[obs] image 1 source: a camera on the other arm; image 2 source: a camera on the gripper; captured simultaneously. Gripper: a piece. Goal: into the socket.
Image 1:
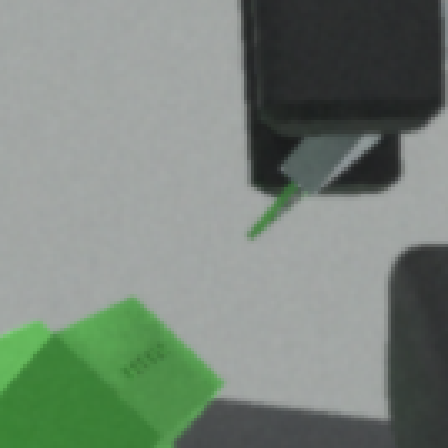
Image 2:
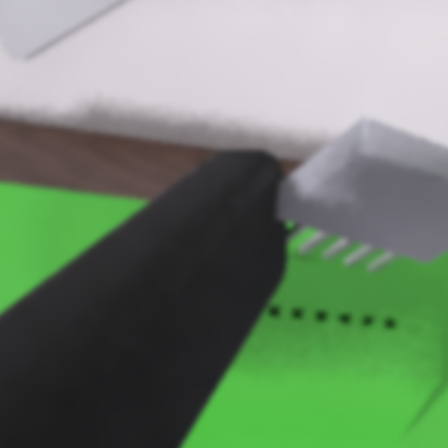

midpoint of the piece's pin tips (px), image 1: (279, 212)
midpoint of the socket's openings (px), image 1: (147, 359)
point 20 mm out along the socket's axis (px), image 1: (298, 191)
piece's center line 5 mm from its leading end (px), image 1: (312, 175)
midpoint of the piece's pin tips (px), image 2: (314, 253)
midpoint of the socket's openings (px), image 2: (333, 316)
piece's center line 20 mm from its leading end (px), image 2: (426, 174)
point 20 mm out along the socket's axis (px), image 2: (366, 242)
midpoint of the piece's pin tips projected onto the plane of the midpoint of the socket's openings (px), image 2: (291, 315)
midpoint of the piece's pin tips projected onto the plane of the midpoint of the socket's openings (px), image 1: (157, 349)

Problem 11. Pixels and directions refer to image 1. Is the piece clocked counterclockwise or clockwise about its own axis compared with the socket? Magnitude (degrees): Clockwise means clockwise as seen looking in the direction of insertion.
0 degrees

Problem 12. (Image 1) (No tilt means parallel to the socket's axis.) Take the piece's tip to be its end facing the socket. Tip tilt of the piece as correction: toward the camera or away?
As correction, the tip should be tilted 21° toward the camera.

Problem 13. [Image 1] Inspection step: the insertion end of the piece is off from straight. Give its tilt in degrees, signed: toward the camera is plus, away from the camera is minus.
-21°

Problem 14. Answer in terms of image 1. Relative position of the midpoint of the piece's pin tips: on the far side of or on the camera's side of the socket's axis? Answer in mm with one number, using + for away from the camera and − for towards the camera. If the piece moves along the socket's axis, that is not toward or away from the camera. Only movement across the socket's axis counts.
+4

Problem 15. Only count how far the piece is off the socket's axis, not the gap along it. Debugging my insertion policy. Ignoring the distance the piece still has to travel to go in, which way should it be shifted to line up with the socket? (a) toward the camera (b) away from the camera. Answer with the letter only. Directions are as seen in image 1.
a
